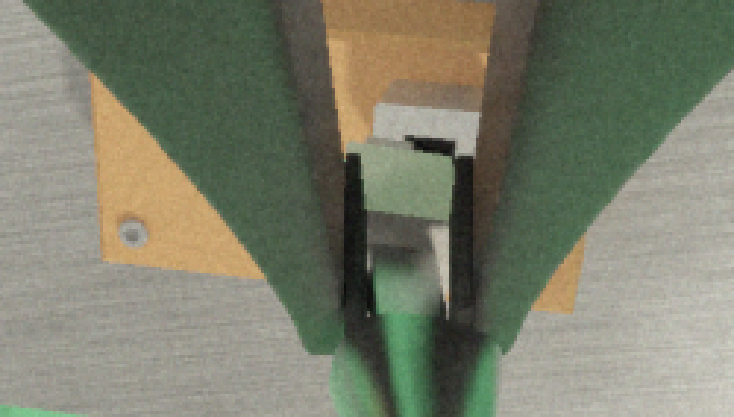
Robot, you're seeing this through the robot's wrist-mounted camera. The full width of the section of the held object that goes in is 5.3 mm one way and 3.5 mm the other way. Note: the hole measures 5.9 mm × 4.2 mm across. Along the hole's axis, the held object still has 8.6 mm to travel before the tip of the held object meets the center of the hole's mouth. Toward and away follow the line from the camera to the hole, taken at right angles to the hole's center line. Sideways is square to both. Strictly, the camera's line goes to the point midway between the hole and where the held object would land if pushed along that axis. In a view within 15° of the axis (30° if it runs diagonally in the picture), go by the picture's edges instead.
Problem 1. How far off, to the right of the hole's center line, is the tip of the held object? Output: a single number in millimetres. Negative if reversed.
-4.6

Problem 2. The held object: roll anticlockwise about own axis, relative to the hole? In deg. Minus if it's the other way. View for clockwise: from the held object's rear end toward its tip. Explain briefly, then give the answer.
Across its tip, its midline runs from (363, 148) to (408, 155)
Matched to the hole, that would run from (362, 152) to (409, 152)
So it's rolled about 10° clockwise
So: -10

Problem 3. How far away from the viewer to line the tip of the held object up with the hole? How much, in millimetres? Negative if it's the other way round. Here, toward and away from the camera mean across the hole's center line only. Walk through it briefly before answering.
Tip at (386, 152), hole at (429, 155)
Gap along the axis ≈ 8.6 mm
Pushed straight in, it lands at (400, 127)
Its miss has a component of 10.7 px toward the viewer
Scale that way ≈ 7.82 px/mm
Offset = 10.7 / 7.82 = 1.4 mm
So: 1.4

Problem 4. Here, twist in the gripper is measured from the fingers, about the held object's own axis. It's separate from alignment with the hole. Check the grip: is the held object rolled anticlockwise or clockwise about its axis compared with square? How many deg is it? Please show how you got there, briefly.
Across its tip, its midline runs from (363, 148) to (408, 155)
Square in the fingers, that would run from (362, 152) to (409, 151)
So it's rolled about 12° clockwise
So: 12° clockwise

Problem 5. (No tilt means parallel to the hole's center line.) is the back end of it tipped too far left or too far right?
right

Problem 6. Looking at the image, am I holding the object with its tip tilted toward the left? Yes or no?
Yes
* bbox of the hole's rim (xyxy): [404, 136, 454, 174]
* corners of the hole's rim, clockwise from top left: (405, 136), (454, 141), (452, 174), (404, 169)
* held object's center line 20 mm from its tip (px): (397, 239)
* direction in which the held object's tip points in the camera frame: [-0.07, -0.54, 0.84]
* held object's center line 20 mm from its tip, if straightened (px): (347, 218)
